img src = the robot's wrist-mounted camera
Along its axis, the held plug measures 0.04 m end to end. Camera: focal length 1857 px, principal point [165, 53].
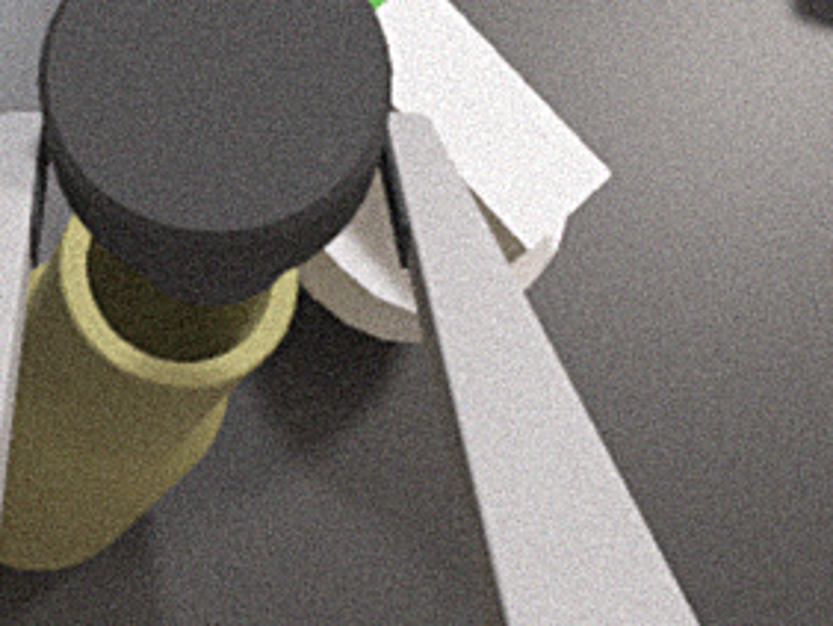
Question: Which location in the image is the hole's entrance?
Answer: [180, 269]
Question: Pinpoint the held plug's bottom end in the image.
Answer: [212, 214]
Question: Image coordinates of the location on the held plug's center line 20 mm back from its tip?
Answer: [214, 149]
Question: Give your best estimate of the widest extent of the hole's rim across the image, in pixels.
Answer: 192 px
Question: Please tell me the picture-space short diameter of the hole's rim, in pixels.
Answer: 178 px
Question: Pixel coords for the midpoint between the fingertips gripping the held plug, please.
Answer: [213, 128]
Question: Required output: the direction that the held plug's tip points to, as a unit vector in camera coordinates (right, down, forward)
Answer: [0.02, 0.40, 0.92]
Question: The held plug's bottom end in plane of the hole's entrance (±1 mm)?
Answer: no
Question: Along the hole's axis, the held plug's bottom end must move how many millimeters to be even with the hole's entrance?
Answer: 24.1 mm
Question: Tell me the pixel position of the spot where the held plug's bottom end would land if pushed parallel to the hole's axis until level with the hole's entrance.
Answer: [167, 278]
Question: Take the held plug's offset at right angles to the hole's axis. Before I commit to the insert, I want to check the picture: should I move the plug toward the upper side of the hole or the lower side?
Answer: Move it toward the upper side in the picture.
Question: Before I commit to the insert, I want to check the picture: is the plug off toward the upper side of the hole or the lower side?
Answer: It's off toward the lower side in the picture.
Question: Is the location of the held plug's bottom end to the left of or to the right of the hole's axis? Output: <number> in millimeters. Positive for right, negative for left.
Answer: -1.6
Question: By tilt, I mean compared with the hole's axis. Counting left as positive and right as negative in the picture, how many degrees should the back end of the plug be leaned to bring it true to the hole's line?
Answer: -13°
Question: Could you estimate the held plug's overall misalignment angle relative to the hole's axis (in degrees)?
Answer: 13 degrees
